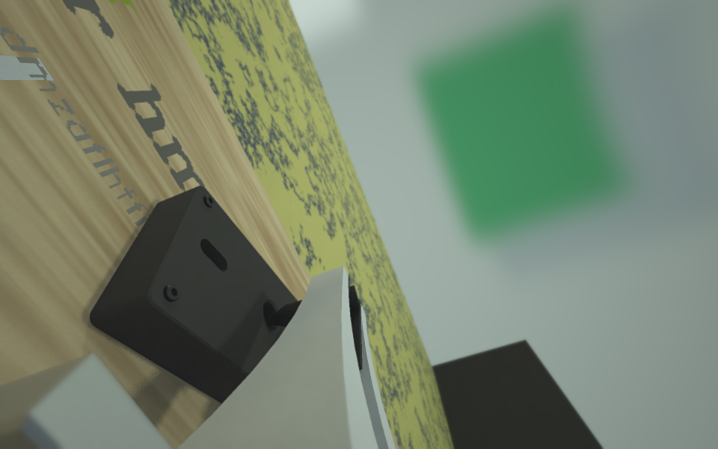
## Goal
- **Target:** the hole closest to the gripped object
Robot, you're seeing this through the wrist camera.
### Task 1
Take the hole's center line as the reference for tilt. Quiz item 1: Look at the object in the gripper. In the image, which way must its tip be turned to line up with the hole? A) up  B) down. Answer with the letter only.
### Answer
B
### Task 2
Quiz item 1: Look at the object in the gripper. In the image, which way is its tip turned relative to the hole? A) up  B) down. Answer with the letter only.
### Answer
A
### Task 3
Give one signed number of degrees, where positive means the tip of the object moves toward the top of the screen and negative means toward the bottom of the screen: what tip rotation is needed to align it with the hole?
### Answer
-2
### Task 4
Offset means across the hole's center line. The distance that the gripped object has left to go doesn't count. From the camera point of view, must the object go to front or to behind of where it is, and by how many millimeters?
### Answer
To behind, 4 mm
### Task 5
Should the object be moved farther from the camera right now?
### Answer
Yes
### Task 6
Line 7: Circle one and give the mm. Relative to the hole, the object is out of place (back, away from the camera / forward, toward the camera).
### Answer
Forward, toward the camera, 4 mm
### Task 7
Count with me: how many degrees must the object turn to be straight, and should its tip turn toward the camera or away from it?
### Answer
10 degrees, away from the camera.
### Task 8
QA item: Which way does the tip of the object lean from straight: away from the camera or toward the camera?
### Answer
The tip leans 10° toward the camera.
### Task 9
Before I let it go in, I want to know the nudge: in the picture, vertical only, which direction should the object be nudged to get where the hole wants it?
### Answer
Up
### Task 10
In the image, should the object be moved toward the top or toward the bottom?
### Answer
Top
